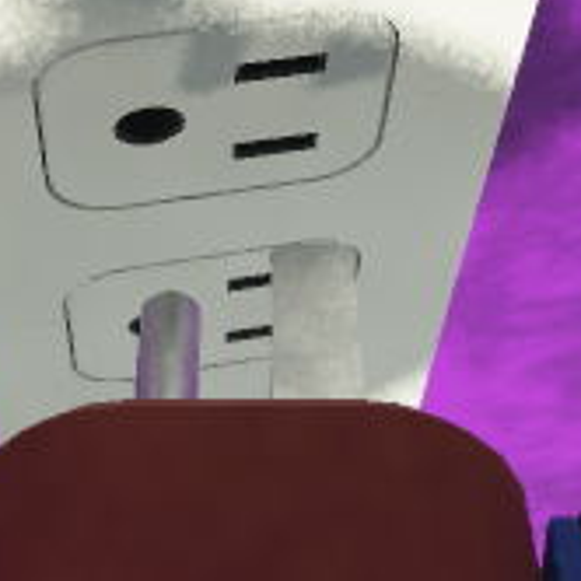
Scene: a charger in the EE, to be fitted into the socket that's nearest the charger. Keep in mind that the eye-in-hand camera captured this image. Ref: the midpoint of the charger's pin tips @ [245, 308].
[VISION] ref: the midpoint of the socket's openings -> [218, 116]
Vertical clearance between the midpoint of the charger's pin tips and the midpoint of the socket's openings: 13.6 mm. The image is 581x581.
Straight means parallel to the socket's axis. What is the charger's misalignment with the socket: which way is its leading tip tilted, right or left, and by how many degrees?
Right, 8 degrees
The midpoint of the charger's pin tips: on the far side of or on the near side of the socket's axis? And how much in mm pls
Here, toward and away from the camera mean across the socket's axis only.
Far side, 5.5 mm
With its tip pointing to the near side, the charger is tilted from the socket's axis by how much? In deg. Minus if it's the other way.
-19
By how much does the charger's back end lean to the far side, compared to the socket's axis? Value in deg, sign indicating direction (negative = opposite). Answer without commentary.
-19
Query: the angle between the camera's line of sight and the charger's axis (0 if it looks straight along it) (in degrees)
50 degrees
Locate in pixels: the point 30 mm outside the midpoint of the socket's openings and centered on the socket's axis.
[282, 520]
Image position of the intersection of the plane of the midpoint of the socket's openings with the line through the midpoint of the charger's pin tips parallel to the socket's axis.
[219, 149]
